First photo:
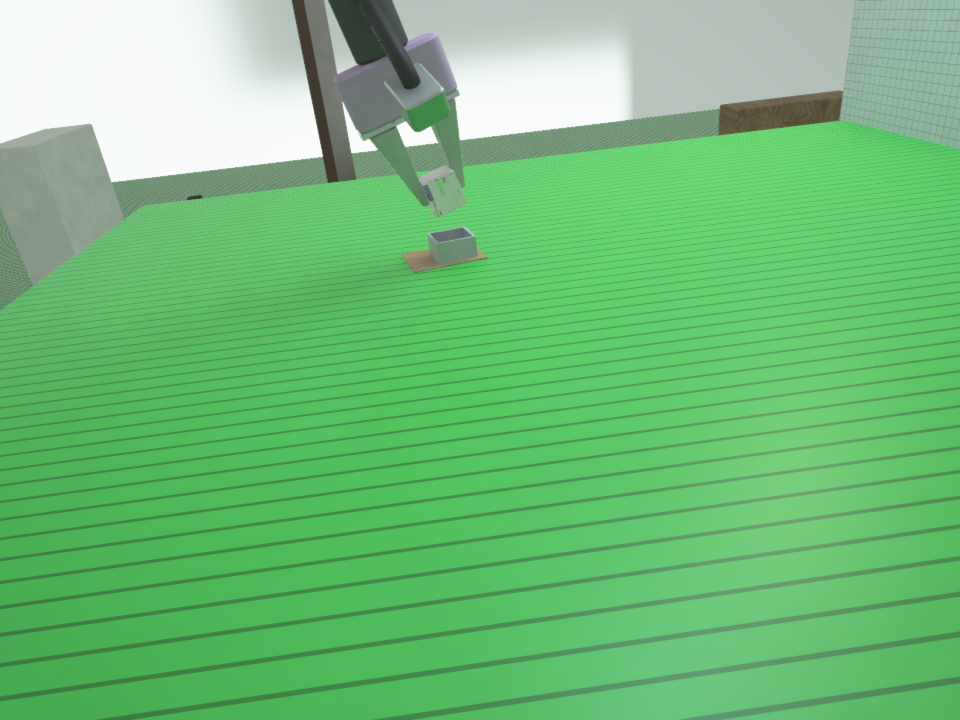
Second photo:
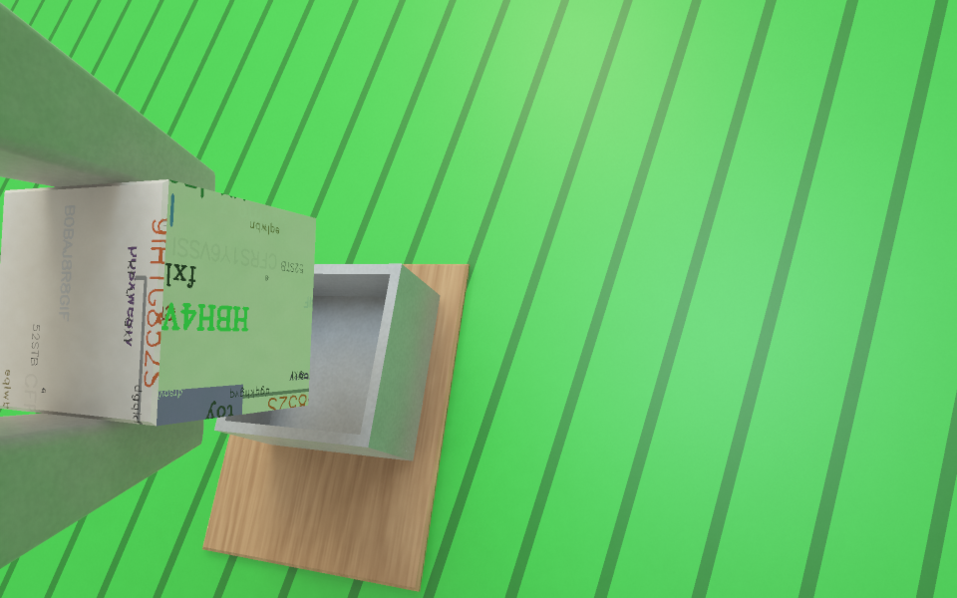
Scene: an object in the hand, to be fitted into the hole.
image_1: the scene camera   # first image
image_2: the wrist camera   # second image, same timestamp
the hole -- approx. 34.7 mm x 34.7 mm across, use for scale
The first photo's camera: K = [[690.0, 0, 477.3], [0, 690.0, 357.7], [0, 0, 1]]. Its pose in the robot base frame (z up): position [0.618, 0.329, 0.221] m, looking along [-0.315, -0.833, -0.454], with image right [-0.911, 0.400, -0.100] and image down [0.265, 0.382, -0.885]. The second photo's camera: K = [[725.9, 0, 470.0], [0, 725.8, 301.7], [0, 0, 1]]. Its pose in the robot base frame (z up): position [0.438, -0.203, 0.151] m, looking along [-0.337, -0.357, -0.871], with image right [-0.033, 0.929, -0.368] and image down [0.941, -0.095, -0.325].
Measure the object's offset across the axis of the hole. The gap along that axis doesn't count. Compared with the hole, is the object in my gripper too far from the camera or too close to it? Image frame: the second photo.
It's too close to the camera.

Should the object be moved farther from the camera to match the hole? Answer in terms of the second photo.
Yes

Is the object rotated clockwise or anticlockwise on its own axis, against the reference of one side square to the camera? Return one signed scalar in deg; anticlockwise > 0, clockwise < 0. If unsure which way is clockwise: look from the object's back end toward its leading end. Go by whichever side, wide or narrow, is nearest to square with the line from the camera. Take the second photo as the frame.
1

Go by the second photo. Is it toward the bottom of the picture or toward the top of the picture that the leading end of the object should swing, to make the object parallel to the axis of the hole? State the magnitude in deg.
Down, 15 degrees

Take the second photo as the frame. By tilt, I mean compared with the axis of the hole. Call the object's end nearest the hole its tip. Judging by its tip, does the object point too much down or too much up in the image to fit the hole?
up
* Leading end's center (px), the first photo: (448, 207)
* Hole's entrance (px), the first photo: (451, 234)
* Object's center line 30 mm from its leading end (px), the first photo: (436, 178)
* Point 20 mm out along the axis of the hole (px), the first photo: (448, 214)
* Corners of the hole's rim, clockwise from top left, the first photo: (429, 233), (463, 227), (472, 236), (438, 242)
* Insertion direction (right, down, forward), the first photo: [0.10, 0.89, 0.45]
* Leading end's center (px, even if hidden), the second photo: (240, 309)
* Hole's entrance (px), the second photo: (306, 348)
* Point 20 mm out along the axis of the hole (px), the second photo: (248, 320)
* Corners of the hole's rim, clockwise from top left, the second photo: (260, 273), (390, 273), (360, 434), (225, 420)
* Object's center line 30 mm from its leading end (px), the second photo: (95, 301)
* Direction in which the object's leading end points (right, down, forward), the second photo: [0.39, 0.05, 0.92]
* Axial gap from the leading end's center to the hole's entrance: 28.8 mm
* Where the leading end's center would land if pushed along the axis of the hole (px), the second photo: (326, 351)
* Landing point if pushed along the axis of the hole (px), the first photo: (451, 236)

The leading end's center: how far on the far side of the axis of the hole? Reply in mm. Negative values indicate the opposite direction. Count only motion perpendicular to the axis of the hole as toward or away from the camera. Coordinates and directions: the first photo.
-5.2

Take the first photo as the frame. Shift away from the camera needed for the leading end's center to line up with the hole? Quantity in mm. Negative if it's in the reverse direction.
5.2

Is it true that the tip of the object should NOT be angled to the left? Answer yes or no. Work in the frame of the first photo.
no

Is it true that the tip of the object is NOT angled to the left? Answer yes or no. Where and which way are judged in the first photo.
yes
